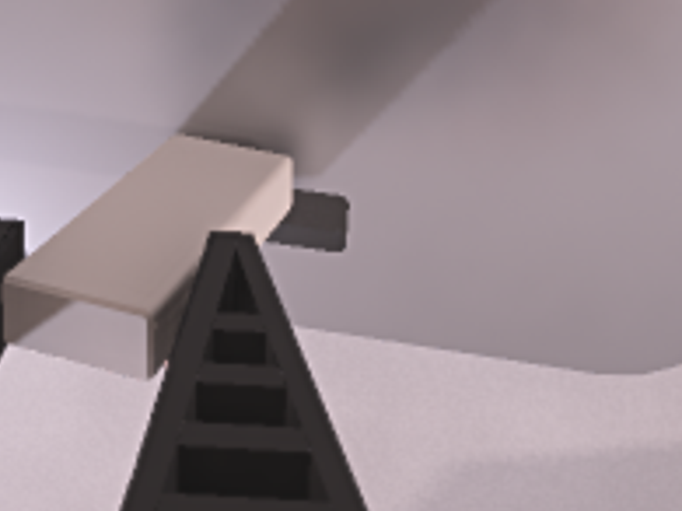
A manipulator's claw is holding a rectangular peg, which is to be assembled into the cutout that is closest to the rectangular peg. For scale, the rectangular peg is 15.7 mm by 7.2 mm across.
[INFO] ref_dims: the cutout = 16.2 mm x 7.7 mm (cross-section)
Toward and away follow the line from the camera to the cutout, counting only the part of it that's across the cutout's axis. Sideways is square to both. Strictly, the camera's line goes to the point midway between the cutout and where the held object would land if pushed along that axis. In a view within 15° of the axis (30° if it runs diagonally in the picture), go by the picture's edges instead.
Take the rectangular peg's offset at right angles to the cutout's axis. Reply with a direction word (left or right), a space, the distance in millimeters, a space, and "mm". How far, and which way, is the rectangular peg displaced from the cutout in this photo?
left 8 mm

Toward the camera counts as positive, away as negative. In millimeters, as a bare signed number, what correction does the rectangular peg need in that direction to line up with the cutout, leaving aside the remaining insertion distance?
-3

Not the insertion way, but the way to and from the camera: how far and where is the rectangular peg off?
3 mm too close to the camera

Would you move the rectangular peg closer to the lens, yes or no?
No

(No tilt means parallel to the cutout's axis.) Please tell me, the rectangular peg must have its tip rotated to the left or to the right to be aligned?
To the left.
